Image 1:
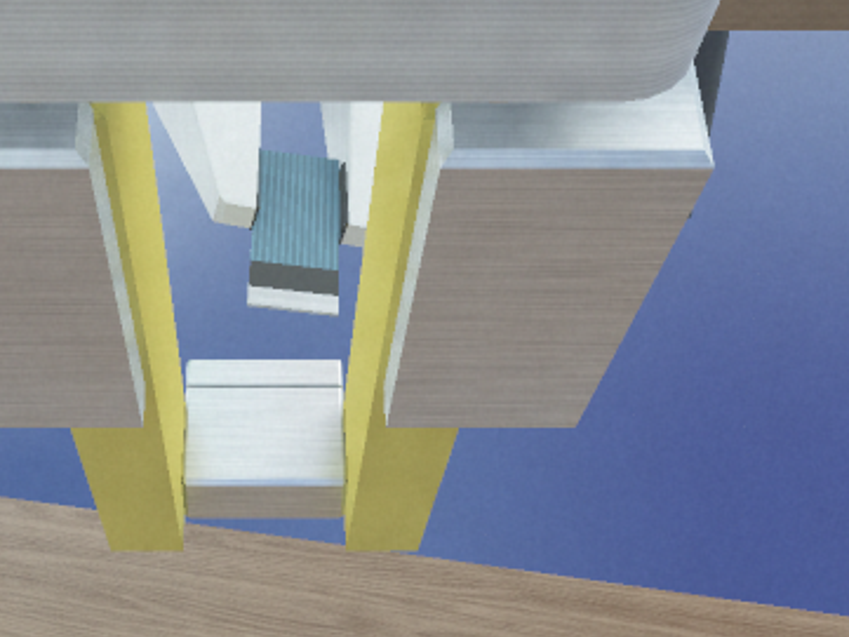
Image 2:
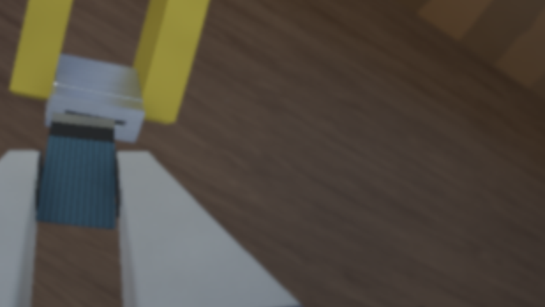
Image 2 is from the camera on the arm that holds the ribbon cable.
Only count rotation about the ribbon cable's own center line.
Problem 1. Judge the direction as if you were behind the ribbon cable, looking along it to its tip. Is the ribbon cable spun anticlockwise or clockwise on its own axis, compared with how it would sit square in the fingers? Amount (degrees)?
clockwise, 6.0°
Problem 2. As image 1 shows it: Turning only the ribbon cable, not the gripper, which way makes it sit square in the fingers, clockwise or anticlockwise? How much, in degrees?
clockwise, 6.0°
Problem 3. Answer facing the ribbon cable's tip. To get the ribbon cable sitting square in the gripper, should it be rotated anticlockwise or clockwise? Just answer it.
clockwise
